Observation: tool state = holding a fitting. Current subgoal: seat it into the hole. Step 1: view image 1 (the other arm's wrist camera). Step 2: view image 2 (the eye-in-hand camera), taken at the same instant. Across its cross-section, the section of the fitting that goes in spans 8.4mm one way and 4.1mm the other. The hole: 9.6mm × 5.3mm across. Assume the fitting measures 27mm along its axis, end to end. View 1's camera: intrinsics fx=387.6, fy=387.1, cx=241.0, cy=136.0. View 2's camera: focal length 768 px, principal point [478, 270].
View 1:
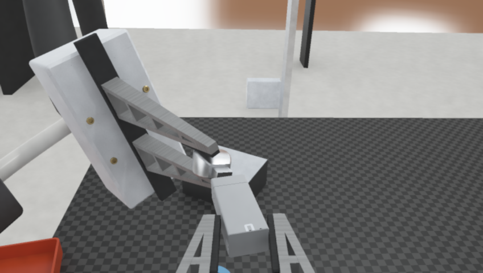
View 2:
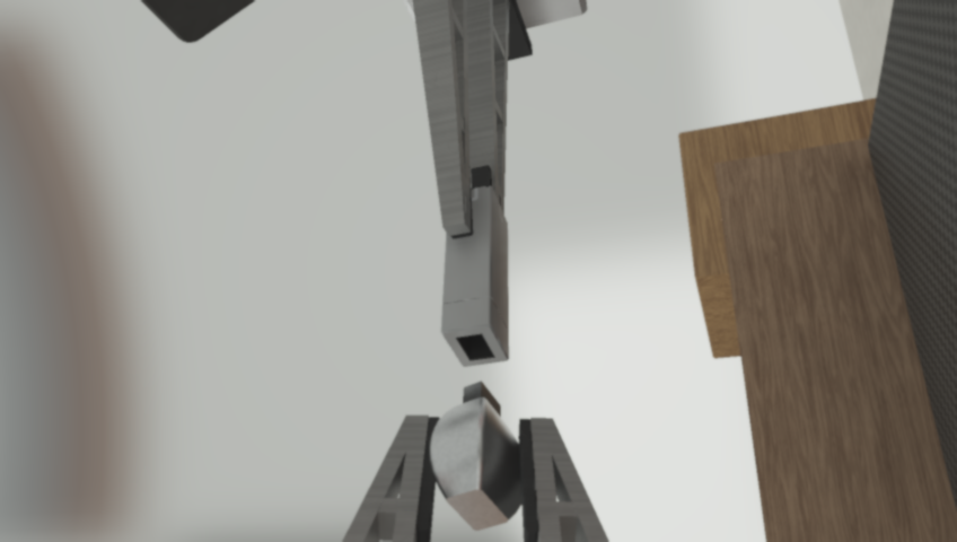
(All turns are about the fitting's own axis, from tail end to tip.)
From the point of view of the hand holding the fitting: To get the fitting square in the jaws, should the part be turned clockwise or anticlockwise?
clockwise

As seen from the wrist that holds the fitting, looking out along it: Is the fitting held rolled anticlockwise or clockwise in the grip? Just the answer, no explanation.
anticlockwise

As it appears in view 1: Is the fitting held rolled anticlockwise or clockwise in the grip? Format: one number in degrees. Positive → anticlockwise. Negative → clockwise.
-30
